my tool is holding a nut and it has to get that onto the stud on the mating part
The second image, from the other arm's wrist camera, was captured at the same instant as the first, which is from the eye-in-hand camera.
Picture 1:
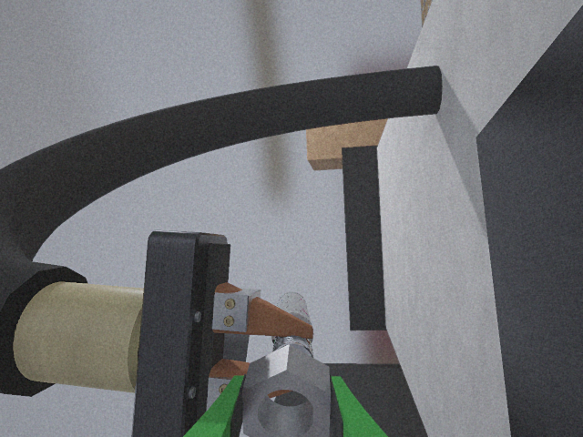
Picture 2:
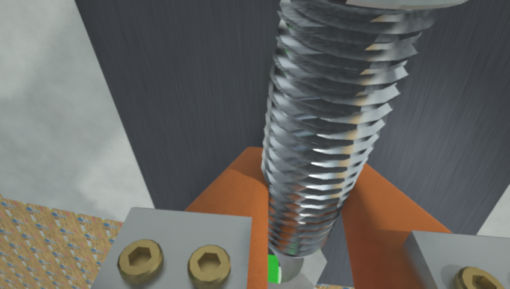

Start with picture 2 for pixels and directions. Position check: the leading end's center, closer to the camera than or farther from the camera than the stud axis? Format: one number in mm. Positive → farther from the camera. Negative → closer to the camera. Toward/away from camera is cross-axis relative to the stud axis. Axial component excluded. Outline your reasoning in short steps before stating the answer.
Picture 2: leading end at [272, 246], stud at [292, 223]
Picture 1: leading end at [288, 384], stud at [292, 364]
Let g be the gap along the axis, d the offset away from picture 2's camera, and s the offset to the right in picture 2
s ≈ -4.1 mm
In picture 2 it looks 8.0 mm out along the axis: 0.5 g - 0.86 d - 0.04 s = 8.0
In picture 1 it looks -1.7 mm across the axis (right is positive): 0.99 d - 0.14 s = -1.7
Solving: g = 11.7 mm, d = -2.3 mm
=> -2.3
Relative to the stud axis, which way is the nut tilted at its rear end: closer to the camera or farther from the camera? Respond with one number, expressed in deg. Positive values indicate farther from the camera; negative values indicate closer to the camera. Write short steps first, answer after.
Leading end at [272, 246]
10 mm back along its center line: [260, 259]
If it were straight, that would be at [269, 259]
The difference has a component of 3.3 px closer to the camera
At about 3.07 px/mm, that's 3.3 / 3.07 = 1.1 mm
Its rear end leans asin(1.1 / 10) = 6° that way, so its leading end points farther from the camera
=> -6
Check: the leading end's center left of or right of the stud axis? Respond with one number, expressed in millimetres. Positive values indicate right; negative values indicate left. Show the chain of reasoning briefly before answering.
Leading end at [272, 246], stud at [292, 223]
Gap along the axis ≈ 11.6 mm
Pushed straight on, it lands at [276, 227]
Its miss has a component of 15.4 px left
Scale that way ≈ 3.76 px/mm
Offset = 15.4 / 3.76 = 4.1 mm
=> -4.1
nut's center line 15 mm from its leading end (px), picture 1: [286, 410]
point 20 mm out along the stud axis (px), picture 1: [293, 380]
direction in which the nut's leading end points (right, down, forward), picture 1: [0.06, -0.23, 0.97]
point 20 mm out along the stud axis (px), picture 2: [284, 254]
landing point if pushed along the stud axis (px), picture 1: [289, 375]
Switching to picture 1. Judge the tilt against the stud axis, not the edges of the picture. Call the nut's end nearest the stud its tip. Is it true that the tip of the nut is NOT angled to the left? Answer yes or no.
yes
